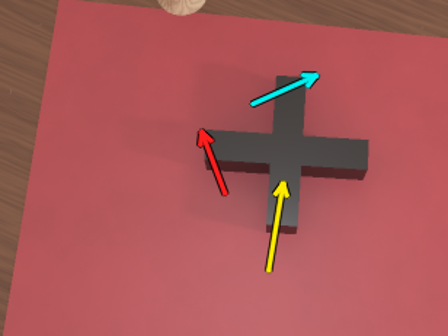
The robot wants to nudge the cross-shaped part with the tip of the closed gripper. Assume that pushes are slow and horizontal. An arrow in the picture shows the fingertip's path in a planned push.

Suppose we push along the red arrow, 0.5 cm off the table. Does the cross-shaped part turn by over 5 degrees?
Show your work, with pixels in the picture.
The push goes from [225, 193] to [201, 132].
In the picture, it goes mostly up.
The center of mass is at [286, 155].
The push's line passes left of the center of mass.
Pushing up, left of the center of mass, turns it clockwise.
Answer: Yes.
